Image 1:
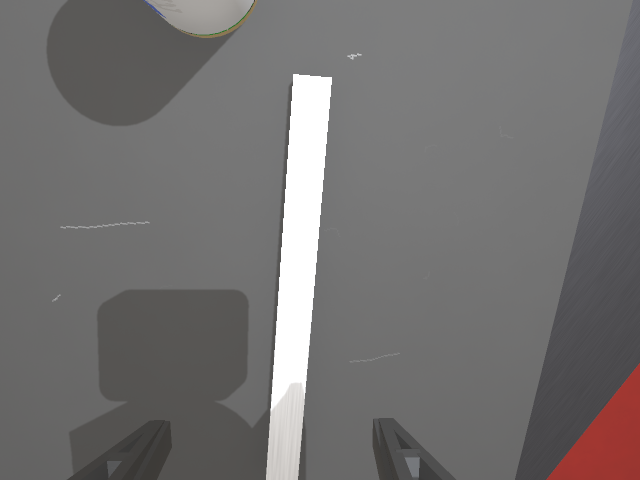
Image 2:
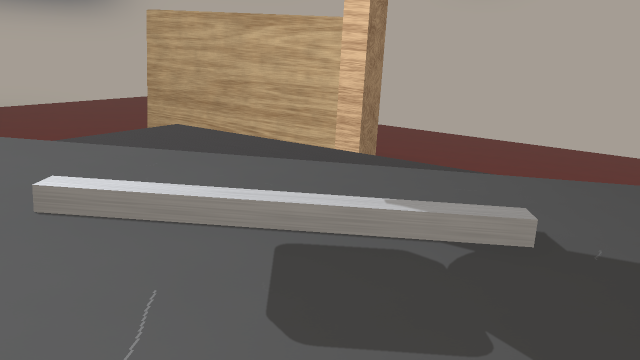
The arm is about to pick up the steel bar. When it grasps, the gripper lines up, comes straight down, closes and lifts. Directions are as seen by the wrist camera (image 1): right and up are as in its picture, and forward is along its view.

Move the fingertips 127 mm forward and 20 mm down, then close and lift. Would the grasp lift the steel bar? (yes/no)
yes

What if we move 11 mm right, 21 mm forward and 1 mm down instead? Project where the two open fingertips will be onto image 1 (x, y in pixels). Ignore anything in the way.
(230, 408) and (399, 406)

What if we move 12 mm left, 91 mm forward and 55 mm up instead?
(211, 226) and (322, 226)

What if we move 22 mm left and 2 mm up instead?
(84, 424) and (286, 422)

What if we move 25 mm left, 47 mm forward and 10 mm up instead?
(144, 348) and (287, 347)

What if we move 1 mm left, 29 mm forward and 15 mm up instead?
(198, 345) and (358, 344)

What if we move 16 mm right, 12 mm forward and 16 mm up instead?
(243, 357) and (425, 355)

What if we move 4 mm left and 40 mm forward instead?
(198, 383) and (347, 381)
